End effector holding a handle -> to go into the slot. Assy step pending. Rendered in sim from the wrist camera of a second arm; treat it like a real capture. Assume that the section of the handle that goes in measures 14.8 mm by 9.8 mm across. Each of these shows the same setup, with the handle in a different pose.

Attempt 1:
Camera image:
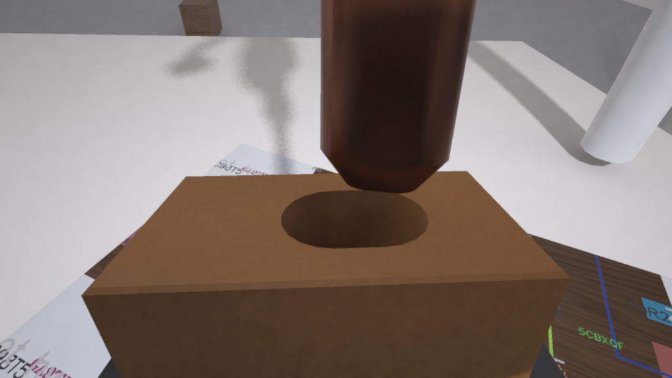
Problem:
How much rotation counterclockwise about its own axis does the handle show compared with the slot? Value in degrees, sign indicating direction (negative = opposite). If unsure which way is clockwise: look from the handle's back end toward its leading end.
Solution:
-14
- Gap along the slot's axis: 5 mm

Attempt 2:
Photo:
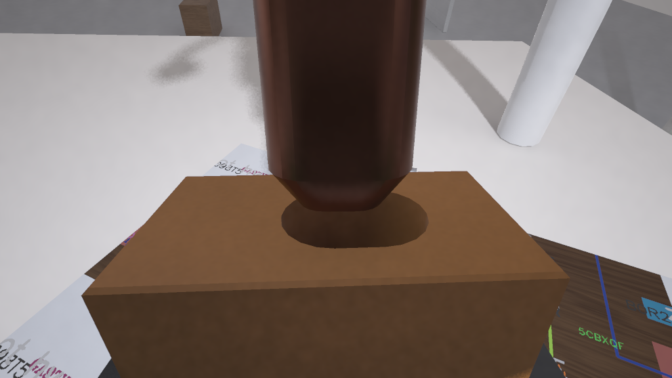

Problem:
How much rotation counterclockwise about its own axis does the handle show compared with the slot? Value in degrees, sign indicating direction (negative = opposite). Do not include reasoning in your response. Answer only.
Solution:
-2
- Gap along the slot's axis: 5 mm

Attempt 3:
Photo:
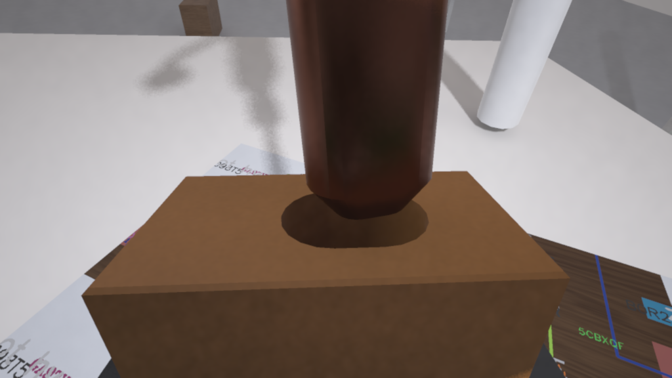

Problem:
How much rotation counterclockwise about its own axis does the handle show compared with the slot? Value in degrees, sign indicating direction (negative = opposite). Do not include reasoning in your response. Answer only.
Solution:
9
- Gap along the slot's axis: 2 mm

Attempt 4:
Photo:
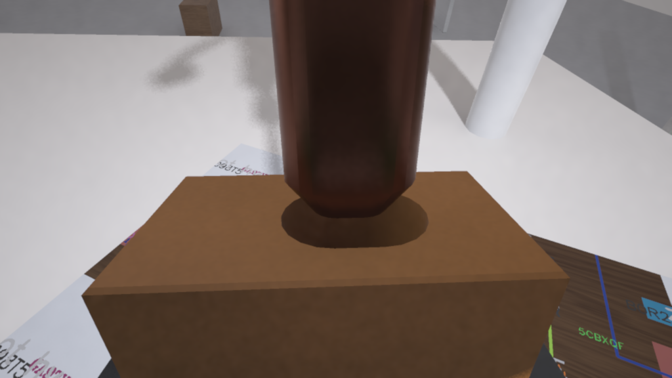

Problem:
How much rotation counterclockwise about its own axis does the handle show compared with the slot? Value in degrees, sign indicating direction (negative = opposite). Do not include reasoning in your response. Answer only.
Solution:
0
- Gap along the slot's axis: 2 mm

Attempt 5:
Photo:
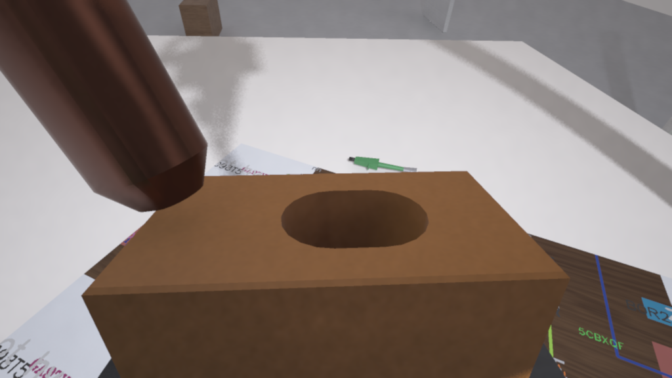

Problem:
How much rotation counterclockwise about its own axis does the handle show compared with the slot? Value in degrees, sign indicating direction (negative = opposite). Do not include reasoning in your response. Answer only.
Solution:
-28
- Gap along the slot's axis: 4 mm

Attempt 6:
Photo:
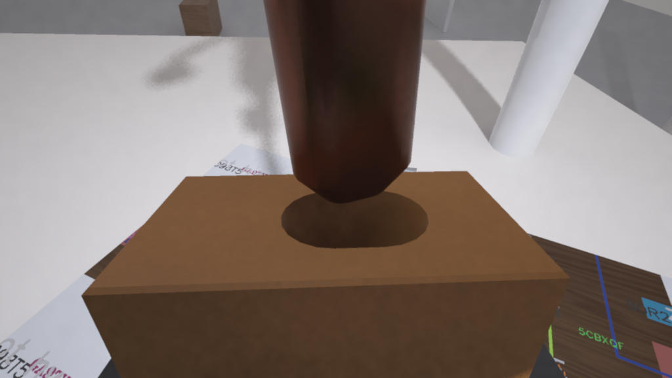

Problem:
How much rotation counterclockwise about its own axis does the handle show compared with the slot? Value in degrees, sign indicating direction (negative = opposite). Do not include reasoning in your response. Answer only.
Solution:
15
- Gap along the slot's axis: 3 mm

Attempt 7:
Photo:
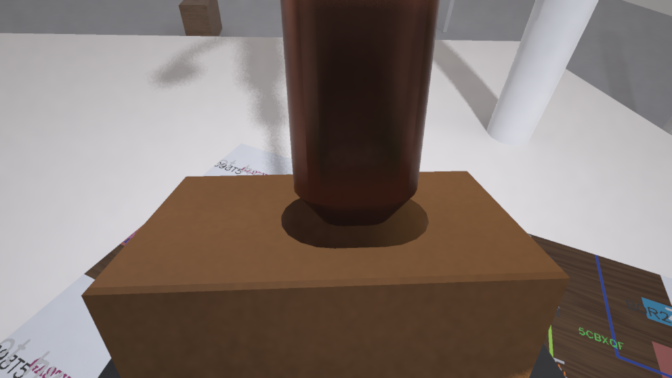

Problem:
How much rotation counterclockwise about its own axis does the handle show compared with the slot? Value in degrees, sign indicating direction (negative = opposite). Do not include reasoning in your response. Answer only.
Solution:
0
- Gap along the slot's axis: 0 mm

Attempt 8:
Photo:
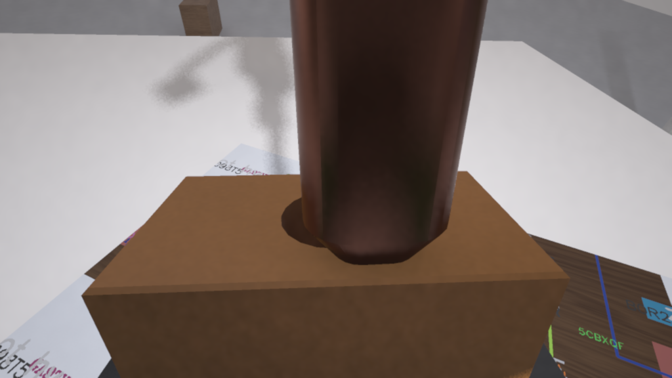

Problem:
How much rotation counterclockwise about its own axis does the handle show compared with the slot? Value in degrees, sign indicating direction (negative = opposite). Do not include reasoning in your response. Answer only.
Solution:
1
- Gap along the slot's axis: 0 mm
